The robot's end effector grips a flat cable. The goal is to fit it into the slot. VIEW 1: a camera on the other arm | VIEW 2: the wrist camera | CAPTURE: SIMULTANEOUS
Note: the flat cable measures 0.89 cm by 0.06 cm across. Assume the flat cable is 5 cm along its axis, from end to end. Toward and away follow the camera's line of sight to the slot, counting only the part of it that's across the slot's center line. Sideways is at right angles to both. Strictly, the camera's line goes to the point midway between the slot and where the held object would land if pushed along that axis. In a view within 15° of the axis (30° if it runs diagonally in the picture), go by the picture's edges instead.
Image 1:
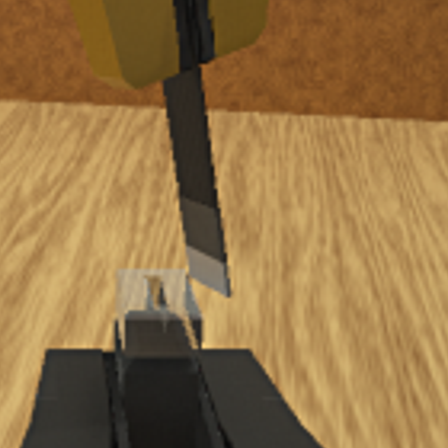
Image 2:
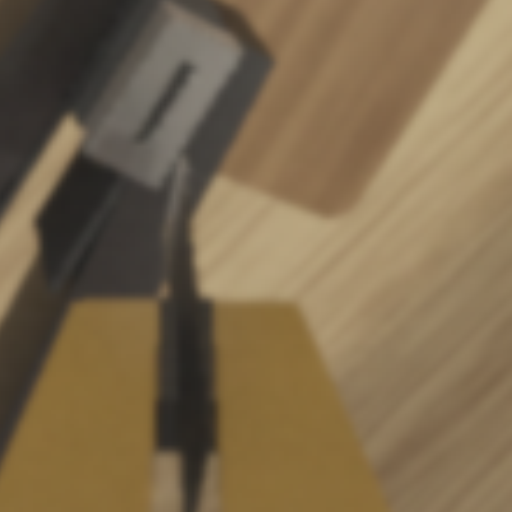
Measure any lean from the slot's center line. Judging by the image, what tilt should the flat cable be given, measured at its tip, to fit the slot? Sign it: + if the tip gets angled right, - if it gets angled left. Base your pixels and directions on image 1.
-11°
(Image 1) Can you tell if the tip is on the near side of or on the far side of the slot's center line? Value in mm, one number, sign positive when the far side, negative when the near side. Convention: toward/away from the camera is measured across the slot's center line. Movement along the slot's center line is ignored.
-6
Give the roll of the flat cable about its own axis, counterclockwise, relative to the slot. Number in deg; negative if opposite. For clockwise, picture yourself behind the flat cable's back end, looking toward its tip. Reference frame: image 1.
+21
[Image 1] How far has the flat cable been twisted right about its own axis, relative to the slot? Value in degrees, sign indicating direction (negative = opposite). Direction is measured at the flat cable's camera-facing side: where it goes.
+21
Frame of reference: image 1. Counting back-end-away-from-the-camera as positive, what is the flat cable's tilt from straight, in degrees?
-2 degrees
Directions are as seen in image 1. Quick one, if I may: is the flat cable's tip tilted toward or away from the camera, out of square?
Away
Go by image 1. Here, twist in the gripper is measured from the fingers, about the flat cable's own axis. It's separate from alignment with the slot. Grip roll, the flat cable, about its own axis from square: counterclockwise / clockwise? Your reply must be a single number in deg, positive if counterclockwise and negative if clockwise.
-11
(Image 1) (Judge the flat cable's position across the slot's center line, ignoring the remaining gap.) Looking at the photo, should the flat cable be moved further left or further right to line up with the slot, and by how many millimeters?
Further left, 6 mm
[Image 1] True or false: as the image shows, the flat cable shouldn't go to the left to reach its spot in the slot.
False
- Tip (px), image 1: (210, 286)
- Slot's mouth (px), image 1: (157, 290)
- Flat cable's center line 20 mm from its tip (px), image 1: (185, 109)
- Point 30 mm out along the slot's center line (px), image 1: (170, 27)
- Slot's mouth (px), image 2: (164, 105)
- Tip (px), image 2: (175, 196)
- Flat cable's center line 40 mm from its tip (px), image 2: (192, 414)
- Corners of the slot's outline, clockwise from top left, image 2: (183, 62), (196, 68), (145, 147), (132, 141)
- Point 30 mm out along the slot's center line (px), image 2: (234, 260)
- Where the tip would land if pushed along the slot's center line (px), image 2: (169, 182)
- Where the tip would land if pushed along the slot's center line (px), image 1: (208, 311)
